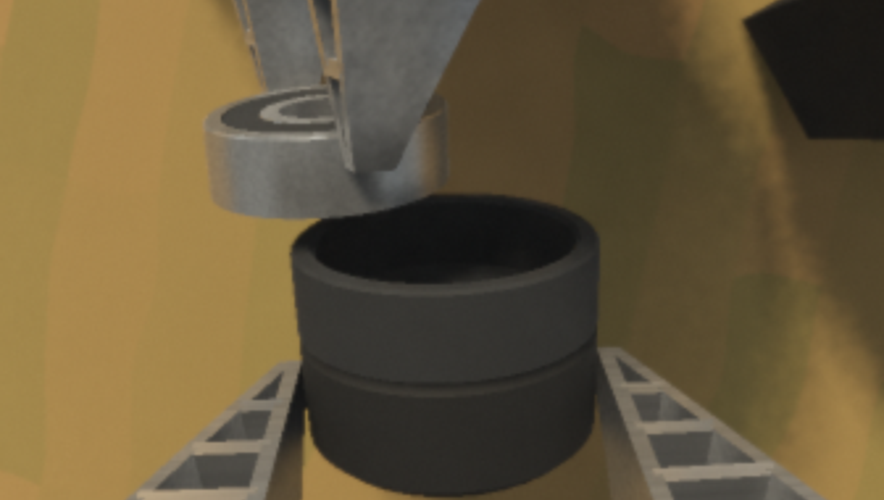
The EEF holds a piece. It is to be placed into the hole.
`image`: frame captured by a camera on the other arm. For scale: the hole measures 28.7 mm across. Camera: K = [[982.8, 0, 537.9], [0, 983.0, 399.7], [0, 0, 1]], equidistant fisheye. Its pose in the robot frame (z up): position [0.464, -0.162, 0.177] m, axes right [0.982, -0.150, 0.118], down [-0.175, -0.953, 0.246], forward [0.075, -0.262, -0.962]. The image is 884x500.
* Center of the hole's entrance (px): [444, 234]
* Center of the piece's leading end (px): [329, 179]
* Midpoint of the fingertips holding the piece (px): [324, 140]
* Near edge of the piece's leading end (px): [324, 218]
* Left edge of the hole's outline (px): [314, 243]
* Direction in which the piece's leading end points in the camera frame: [-0.01, 0.87, 0.49]
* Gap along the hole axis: 4.9 mm
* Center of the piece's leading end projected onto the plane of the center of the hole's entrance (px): [332, 220]
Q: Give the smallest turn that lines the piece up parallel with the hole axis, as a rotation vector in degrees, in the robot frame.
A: [-1, 0, 0]
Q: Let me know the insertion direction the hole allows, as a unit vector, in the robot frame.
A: [-0.12, -0.96, -0.24]
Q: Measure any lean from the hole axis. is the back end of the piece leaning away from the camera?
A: no
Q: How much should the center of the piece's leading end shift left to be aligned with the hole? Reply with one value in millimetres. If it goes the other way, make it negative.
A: -12.6
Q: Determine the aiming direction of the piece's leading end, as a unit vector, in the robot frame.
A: [-0.12, -0.96, -0.26]
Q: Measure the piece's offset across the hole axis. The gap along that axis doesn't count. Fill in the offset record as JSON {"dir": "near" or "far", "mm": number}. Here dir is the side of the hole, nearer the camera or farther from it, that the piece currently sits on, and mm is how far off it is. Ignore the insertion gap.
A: {"dir": "far", "mm": 8.1}
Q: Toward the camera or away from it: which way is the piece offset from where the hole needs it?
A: Away
